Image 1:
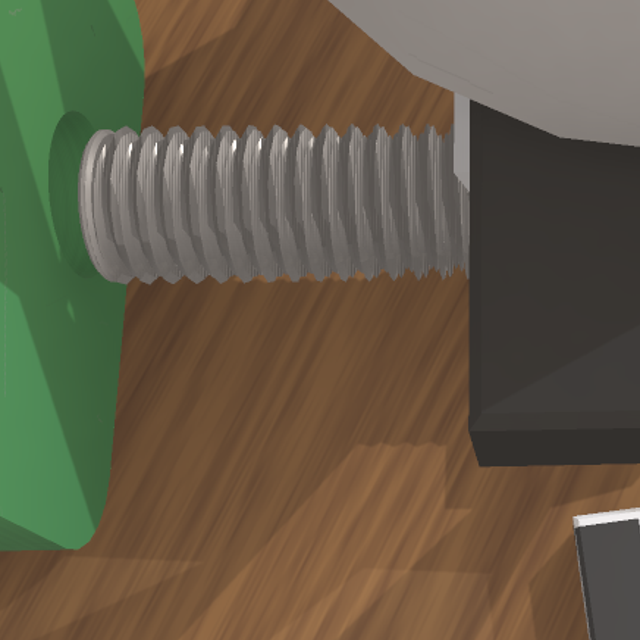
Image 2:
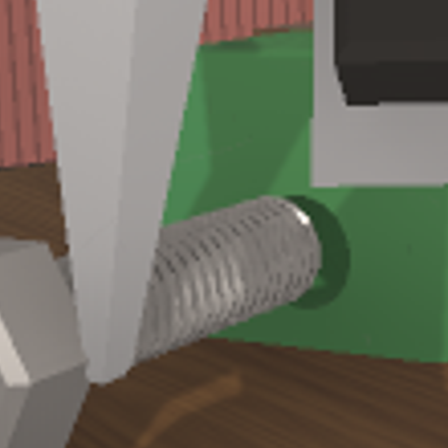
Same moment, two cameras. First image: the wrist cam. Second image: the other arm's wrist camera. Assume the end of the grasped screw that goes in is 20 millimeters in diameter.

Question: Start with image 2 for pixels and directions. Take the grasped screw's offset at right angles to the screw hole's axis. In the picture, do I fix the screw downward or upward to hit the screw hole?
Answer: Fix it downward in the picture.
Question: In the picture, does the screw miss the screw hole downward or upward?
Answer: It misses upward in the picture.
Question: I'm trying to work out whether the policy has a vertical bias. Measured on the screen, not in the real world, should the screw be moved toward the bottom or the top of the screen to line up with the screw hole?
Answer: Bottom
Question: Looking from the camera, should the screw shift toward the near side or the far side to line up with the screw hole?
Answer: Near side
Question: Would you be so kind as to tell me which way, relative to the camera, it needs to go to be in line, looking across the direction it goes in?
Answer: Toward the camera
